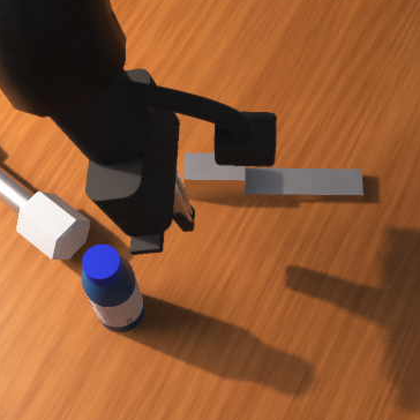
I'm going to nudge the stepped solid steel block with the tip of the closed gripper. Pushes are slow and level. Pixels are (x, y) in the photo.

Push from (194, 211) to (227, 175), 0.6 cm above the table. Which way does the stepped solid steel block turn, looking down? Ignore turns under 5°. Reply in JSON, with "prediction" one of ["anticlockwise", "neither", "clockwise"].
{"prediction": "clockwise"}
